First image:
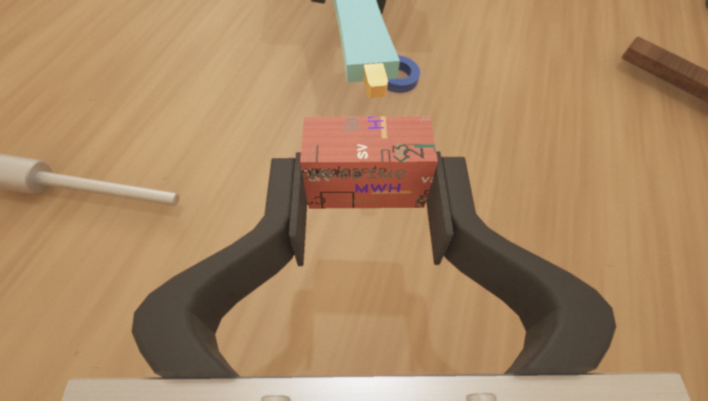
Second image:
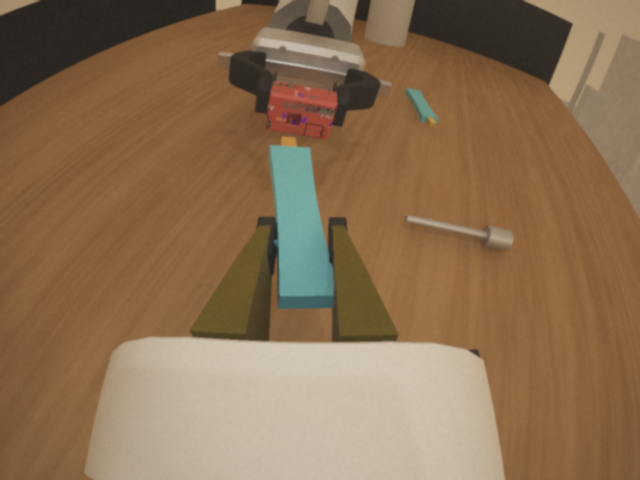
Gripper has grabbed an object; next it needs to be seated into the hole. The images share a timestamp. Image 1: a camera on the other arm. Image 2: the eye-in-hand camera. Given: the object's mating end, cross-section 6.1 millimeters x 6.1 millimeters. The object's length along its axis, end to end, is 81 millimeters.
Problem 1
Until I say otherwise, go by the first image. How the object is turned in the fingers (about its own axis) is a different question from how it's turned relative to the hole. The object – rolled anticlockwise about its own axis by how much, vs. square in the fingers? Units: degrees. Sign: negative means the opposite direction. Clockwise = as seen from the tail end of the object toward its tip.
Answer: -10
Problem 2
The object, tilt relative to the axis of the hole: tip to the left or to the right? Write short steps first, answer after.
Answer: Tip at x=378, y=91
30 mm back along its center line: x=362, y=33
If it were straight, that would be at x=374, y=32
The difference has a component of 12.1 px to the left
At about 2.84 px/mm, that's 12.1 / 2.84 = 4.3 mm
Its tail end leans asin(4.3 / 30) = 8° that way, so its tip points to the right
Answer: right
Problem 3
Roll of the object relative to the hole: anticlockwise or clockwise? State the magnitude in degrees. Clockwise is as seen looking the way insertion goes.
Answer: anticlockwise, 1°
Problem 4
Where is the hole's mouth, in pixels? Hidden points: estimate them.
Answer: x=376, y=143
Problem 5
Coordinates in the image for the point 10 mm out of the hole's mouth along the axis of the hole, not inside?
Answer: x=375, y=117
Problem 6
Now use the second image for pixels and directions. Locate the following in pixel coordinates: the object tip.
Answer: x=287, y=141
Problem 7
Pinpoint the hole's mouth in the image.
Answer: x=293, y=119
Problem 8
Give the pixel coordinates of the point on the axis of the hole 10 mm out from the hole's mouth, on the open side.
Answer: x=292, y=129
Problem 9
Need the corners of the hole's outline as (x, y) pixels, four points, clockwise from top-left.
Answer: x=287, y=112, x=301, y=114, x=299, y=126, x=285, y=124
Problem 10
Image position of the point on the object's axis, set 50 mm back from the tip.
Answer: x=297, y=222
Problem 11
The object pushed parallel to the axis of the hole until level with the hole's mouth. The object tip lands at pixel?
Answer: x=290, y=119
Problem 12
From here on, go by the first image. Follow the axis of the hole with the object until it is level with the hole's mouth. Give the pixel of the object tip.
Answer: x=381, y=143
